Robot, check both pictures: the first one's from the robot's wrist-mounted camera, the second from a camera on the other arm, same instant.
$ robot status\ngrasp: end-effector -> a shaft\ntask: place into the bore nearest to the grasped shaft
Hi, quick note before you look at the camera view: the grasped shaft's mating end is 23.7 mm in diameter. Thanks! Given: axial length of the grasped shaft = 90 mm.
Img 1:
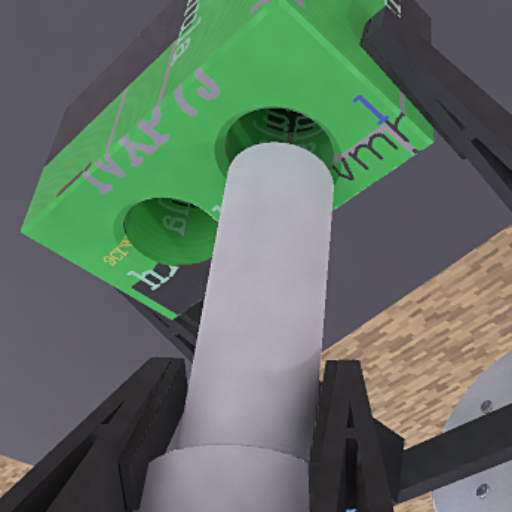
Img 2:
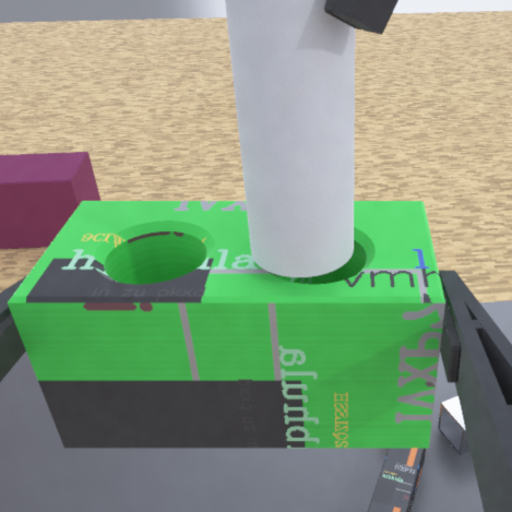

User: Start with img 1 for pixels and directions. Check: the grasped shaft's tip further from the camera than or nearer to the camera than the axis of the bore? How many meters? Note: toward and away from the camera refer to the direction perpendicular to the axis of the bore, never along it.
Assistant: Further, 0.005 m

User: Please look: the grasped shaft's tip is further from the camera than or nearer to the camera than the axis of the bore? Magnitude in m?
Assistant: Further, 0.005 m

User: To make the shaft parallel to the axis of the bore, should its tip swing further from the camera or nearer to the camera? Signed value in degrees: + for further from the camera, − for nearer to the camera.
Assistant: 0.0

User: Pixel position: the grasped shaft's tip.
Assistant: (280, 184)

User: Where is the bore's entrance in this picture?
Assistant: (278, 158)

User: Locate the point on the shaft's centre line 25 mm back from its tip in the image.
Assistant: (270, 267)

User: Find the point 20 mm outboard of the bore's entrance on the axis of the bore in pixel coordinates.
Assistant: (270, 223)

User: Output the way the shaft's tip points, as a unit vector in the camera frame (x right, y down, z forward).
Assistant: [0.01, -0.82, 0.58]

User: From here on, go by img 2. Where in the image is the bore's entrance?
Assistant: (316, 250)

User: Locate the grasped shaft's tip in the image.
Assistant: (302, 248)

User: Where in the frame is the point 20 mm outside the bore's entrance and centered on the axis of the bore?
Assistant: (314, 173)

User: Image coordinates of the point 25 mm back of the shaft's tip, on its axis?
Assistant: (297, 147)

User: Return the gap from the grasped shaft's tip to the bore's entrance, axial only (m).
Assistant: 0.003 m

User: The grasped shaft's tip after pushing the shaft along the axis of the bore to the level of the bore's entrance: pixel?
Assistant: (303, 258)

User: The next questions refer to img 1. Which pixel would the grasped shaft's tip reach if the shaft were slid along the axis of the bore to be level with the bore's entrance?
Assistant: (282, 175)

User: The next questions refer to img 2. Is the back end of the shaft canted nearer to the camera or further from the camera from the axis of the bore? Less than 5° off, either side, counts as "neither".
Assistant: neither
